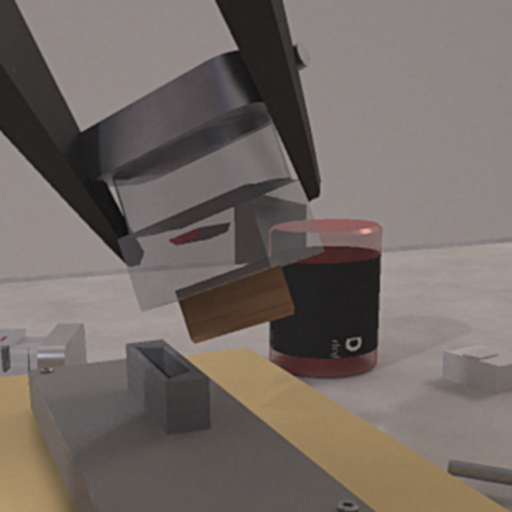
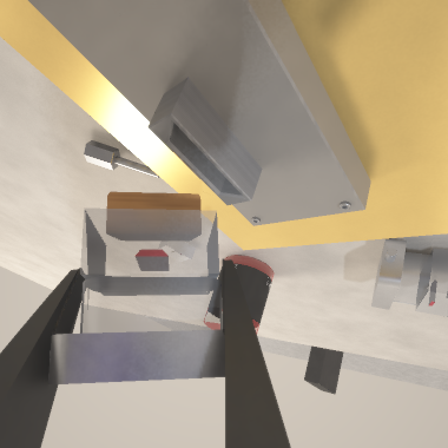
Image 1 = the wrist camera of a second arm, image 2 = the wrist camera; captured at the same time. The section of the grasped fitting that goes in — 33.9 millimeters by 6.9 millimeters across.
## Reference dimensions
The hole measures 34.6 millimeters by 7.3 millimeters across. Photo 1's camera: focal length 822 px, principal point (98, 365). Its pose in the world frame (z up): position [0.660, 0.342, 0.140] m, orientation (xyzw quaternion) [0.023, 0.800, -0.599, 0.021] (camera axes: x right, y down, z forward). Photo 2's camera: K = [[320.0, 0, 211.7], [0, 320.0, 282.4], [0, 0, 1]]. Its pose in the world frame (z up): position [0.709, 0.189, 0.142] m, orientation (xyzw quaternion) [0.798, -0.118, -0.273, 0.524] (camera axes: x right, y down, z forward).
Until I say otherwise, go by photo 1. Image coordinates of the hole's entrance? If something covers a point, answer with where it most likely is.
(164, 358)
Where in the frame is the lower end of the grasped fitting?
(247, 327)
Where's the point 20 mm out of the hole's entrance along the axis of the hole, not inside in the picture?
(161, 286)
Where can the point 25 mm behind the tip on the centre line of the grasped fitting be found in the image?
(219, 242)
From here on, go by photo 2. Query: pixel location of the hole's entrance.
(203, 167)
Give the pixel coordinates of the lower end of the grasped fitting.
(155, 197)
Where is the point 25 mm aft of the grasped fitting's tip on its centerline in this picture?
(155, 259)
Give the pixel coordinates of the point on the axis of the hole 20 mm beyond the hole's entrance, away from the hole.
(182, 218)
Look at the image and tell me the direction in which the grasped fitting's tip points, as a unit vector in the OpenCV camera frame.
[-0.04, -0.97, 0.23]
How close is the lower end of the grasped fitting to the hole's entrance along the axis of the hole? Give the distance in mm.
5.7 mm
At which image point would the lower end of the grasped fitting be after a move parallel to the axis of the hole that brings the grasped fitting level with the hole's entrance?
(160, 185)
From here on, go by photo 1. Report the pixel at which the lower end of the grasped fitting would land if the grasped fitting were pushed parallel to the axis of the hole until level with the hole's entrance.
(247, 347)
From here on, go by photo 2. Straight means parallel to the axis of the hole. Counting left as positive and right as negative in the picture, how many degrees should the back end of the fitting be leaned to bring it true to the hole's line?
21°
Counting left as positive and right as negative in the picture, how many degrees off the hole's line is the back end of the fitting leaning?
-21°
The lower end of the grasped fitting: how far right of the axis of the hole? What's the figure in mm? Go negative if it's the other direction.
-11.3
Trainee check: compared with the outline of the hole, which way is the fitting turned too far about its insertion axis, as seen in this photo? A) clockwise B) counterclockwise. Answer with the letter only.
B
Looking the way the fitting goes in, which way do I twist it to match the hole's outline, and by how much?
Clockwise, 41°
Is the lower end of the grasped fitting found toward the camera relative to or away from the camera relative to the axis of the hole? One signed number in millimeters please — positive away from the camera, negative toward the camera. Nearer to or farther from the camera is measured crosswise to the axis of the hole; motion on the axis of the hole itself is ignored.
22.1
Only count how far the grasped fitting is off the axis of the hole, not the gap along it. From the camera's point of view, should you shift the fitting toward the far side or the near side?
The near side
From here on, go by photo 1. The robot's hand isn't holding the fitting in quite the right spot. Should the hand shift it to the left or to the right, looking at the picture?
It should shift it to the left.
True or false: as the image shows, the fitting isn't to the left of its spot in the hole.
True
